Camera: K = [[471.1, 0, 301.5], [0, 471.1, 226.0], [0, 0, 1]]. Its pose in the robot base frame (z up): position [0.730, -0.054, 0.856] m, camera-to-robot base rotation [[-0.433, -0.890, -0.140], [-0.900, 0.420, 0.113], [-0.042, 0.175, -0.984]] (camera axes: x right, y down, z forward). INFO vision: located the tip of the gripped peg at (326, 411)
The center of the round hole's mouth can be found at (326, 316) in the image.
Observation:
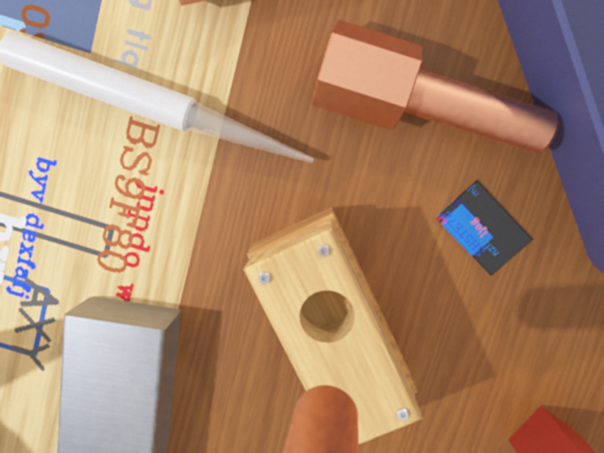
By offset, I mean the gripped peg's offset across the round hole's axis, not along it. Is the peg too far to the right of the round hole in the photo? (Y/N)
N
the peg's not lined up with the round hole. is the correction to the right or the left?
to the right
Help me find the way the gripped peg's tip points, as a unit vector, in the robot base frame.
[-0.10, -0.03, -0.99]
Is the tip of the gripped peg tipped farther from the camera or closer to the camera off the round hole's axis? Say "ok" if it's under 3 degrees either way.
farther
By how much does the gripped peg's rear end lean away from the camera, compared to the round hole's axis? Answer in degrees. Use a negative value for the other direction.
-5
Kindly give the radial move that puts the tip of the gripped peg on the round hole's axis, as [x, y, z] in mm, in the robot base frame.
[7.4, -4.0, 0.0]
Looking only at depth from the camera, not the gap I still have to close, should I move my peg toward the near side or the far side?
Toward the near side.
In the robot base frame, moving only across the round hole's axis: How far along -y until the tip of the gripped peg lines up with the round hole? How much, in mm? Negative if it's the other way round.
4.0
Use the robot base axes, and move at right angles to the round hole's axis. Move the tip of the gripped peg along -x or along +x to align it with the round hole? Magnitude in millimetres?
+x, 7.4 mm
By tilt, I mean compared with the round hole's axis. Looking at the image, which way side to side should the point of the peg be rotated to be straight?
Left
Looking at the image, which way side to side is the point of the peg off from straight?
Right
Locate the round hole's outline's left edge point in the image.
(299, 317)
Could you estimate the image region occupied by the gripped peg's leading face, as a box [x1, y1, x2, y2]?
[303, 388, 350, 434]
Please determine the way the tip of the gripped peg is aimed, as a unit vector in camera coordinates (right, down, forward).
[0.11, -0.10, 0.99]
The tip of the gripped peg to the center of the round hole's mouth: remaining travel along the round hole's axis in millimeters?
43.3 mm
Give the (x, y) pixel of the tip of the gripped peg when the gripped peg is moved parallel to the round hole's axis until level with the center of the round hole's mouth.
(325, 340)
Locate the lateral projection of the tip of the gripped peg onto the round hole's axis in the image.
(328, 380)
